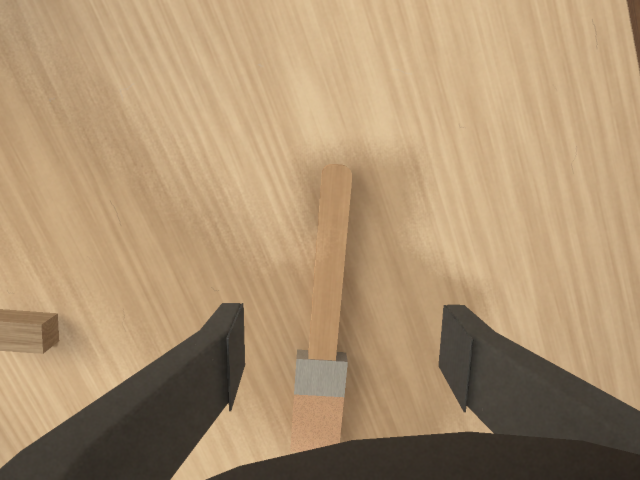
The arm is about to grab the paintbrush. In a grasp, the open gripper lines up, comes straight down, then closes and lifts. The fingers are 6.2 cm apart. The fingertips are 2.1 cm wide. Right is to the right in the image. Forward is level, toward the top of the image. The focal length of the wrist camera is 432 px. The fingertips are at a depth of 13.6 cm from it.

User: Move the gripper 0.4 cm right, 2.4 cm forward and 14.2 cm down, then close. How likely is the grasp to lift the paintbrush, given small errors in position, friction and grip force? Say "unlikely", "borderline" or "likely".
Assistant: likely

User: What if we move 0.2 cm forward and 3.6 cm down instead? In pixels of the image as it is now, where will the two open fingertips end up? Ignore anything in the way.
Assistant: (258, 289) and (415, 290)

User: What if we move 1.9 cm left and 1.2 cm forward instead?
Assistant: (179, 297) and (380, 299)

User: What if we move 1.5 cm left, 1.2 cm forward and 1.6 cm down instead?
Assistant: (205, 282) and (385, 284)

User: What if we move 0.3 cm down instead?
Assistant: (245, 330) and (438, 332)

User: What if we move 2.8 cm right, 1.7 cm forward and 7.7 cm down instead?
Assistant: (325, 231) and (454, 232)

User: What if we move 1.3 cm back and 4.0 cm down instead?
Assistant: (260, 321) and (411, 322)

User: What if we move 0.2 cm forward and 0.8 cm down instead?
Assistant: (248, 318) and (434, 320)

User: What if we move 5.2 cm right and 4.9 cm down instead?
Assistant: (384, 282) and (527, 284)
